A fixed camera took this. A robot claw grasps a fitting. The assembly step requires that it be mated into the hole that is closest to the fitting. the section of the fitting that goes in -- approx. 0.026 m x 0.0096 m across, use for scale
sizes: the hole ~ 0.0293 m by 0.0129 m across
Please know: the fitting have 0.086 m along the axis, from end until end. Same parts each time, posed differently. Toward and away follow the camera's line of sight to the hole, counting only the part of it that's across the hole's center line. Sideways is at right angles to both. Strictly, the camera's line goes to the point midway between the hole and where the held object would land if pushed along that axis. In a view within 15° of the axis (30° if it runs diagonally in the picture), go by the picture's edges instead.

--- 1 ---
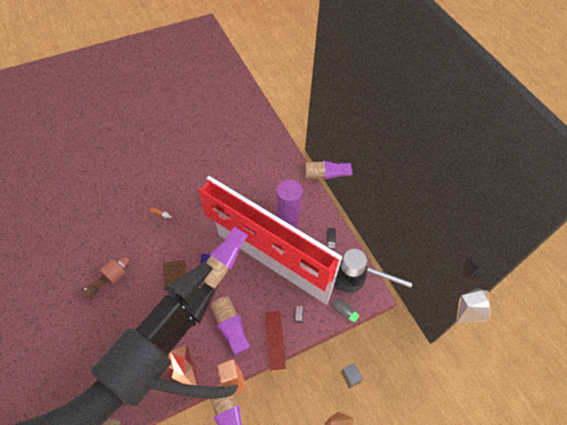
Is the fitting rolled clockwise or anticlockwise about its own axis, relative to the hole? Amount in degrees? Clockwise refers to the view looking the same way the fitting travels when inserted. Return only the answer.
Anticlockwise, 10°
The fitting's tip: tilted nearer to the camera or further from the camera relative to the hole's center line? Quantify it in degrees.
Nearer, 17°
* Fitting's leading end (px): (241, 231)

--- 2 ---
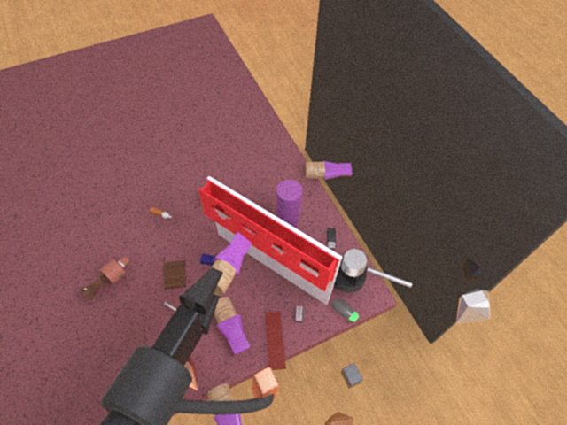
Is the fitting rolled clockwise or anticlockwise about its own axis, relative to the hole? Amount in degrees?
Clockwise, 31°
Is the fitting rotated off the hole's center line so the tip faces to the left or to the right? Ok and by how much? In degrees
Left, 7°
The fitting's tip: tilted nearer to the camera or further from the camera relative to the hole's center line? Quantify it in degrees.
Further, 11°
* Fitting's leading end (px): (243, 238)

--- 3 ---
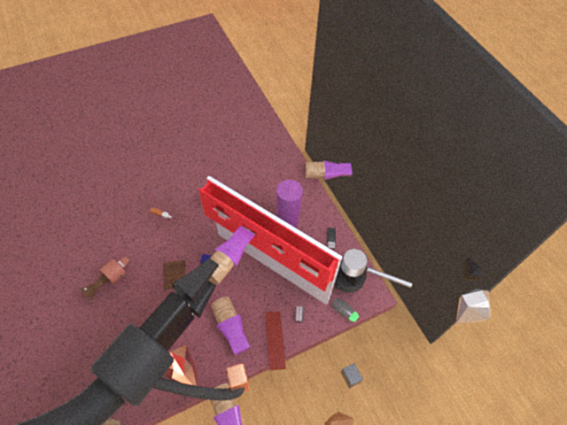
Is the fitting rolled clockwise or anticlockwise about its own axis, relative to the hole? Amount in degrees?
0°
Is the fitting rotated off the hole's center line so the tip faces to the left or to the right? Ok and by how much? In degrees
0°
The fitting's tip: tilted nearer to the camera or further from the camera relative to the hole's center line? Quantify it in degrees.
0°
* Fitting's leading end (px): (247, 231)

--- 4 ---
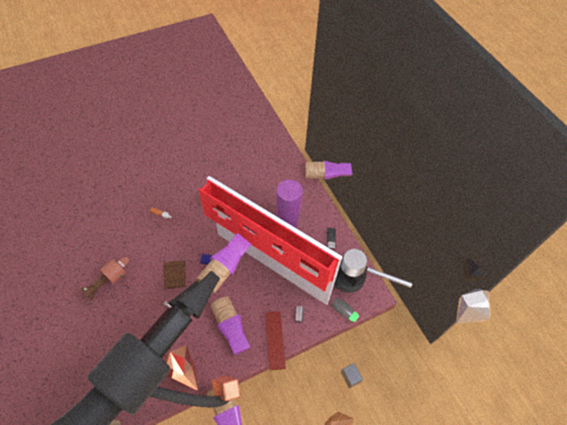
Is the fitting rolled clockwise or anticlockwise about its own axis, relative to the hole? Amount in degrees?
Clockwise, 19°
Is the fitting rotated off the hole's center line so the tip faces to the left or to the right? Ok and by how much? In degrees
Left, 1°
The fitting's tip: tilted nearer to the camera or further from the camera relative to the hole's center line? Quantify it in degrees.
Nearer, 1°
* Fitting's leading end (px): (243, 239)

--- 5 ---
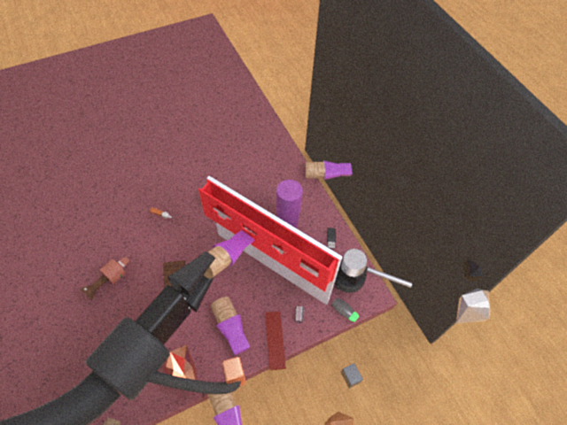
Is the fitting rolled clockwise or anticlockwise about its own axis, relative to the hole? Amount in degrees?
0°
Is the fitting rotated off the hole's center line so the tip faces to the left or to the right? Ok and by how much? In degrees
Right, 11°
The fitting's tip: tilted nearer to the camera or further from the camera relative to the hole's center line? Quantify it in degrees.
Further, 14°
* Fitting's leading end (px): (247, 236)

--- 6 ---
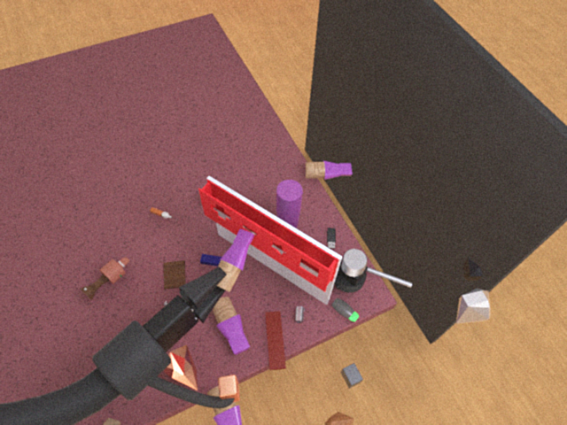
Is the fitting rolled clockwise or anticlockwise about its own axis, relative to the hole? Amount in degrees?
Anticlockwise, 24°
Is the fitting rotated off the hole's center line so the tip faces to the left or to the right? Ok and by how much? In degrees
Left, 13°
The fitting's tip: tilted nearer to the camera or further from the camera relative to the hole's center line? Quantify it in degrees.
Nearer, 13°
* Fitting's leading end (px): (247, 232)
